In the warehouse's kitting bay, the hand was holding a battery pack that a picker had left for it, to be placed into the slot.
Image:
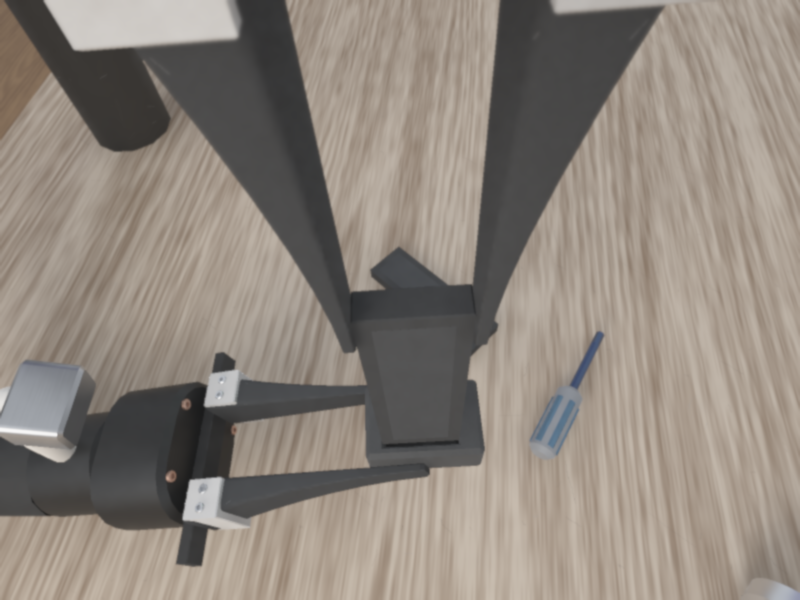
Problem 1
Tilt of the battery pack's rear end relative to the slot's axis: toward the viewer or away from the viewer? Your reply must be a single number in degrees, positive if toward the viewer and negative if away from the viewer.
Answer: 0

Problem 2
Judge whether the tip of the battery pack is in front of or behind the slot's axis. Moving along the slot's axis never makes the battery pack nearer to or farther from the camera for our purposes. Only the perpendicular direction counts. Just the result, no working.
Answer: in front

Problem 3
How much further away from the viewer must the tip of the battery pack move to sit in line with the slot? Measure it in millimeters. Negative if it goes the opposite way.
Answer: 2.5
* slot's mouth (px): (420, 433)
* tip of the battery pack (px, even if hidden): (420, 430)
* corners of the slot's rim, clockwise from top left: (382, 423), (456, 418), (459, 443), (383, 447)
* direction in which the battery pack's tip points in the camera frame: [0.06, 0.53, 0.85]
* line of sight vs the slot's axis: 18°
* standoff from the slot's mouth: 10.4 mm
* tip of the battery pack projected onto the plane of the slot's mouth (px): (420, 438)
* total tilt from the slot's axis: 0°
